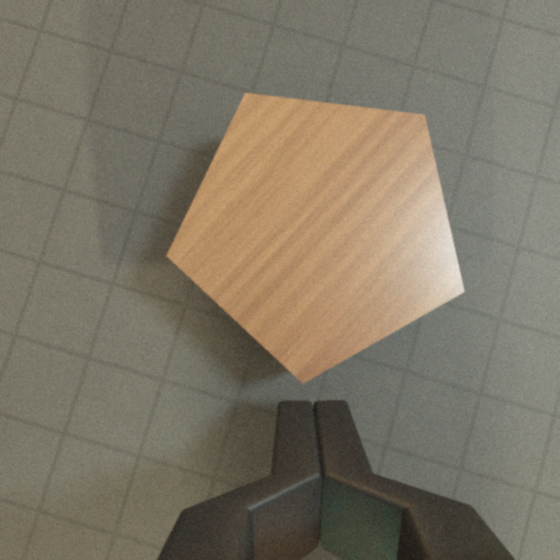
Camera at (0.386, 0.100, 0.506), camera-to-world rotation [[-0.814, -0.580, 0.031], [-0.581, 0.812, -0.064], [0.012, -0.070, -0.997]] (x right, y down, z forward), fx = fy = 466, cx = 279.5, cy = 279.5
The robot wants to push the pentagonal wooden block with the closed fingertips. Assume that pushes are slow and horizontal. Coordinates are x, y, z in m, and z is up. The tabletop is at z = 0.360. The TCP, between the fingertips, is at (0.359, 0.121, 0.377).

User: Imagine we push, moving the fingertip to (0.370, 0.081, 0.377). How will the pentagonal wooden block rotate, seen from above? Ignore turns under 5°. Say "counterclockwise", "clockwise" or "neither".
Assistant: counterclockwise

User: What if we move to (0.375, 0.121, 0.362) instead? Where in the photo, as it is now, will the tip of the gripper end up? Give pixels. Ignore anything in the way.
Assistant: (265, 391)
